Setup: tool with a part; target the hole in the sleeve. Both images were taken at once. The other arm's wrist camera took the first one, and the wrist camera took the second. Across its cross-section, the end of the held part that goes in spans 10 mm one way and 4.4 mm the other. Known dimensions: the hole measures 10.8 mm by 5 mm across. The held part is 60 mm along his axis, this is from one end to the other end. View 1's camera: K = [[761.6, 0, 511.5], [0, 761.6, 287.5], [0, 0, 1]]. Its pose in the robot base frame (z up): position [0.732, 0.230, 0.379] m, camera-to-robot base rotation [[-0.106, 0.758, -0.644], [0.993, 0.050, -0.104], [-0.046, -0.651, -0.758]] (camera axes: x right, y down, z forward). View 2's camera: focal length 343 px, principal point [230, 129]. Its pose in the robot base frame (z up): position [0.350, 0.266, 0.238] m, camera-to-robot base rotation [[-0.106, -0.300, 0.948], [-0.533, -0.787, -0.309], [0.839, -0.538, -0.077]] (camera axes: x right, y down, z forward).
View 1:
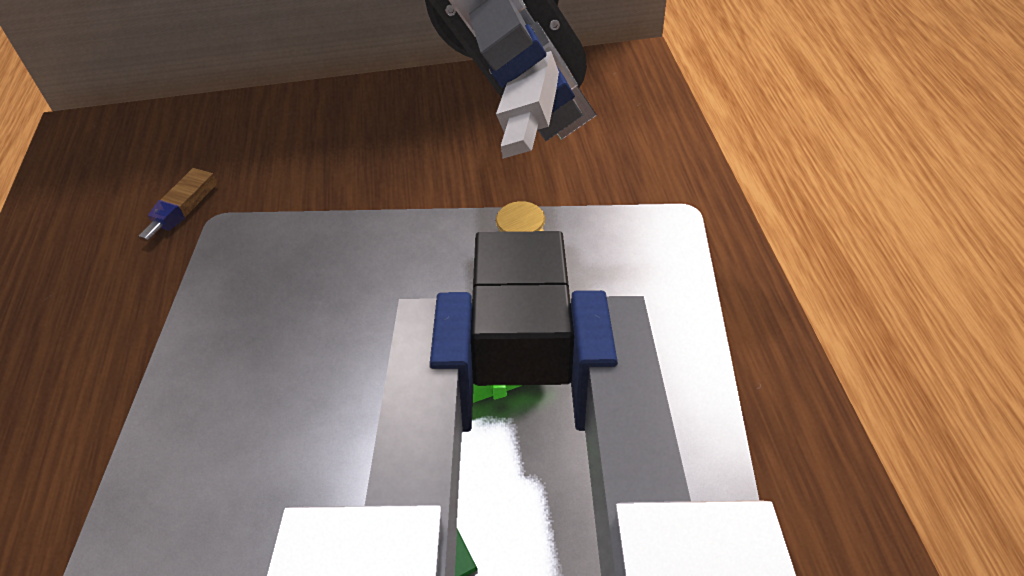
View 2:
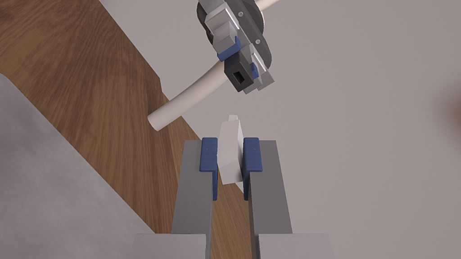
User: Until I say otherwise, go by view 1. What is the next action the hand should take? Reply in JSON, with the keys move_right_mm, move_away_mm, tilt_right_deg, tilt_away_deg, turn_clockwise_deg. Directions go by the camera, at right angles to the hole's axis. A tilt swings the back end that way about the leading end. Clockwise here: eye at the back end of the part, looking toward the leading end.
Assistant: {"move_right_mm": 0.5, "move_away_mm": -5.9, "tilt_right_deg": -9, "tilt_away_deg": 1, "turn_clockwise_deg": -21}
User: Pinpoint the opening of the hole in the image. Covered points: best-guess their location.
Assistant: [519, 255]
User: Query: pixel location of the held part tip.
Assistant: [514, 148]
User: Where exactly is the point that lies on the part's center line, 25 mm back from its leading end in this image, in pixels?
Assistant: [524, 111]
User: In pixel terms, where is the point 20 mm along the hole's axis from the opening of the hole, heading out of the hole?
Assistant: [517, 210]
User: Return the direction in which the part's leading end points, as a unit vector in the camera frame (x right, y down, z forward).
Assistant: [-0.14, 0.64, -0.76]
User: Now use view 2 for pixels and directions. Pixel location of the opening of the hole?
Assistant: [239, 77]
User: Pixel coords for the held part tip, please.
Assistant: [234, 121]
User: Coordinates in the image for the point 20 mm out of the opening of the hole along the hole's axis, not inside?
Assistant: [240, 87]
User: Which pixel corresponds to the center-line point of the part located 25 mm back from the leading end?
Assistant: [233, 137]
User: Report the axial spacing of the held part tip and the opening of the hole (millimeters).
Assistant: 64.8
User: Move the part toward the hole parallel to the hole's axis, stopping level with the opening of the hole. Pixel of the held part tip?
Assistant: [232, 81]
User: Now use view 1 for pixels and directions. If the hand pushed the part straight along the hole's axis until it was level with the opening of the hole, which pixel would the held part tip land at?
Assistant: [517, 275]
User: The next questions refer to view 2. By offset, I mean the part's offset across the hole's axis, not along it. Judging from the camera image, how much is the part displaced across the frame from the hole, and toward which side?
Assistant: 4.9 mm toward the left
